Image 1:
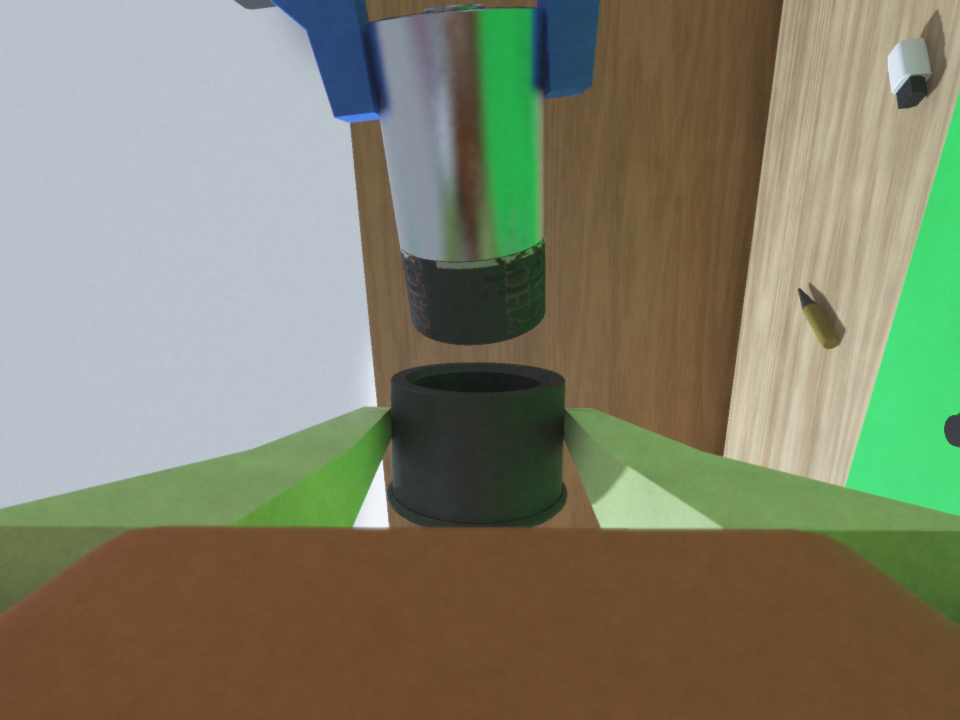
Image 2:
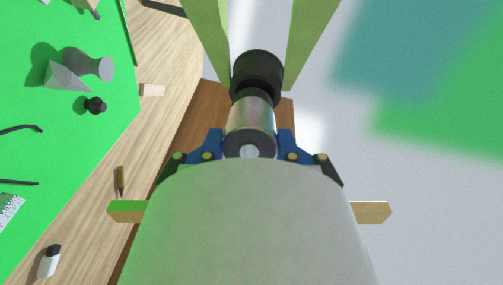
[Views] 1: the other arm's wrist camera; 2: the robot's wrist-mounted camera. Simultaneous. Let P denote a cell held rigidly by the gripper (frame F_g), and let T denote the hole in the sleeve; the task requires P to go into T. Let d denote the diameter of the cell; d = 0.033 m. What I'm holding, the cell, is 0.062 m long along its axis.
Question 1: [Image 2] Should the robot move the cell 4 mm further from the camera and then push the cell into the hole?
No. Tilt the cell's rear end 2° to the left and 23° further from the camera, pivoting on its leading end. Then make that move, and slide it straight in.
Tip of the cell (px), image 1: (478, 313)
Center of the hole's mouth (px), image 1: (478, 376)
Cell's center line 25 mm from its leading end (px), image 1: (470, 212)
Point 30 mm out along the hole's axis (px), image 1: (478, 259)
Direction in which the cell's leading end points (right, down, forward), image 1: [0.07, 0.85, 0.52]
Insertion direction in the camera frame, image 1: [-0.01, 0.99, 0.16]
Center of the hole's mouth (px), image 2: (254, 96)
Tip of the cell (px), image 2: (252, 107)
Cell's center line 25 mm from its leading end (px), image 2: (251, 121)
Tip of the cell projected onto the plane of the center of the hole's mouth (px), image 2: (254, 92)
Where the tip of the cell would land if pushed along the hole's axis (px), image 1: (478, 379)
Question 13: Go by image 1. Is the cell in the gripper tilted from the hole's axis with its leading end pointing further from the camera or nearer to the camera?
Further
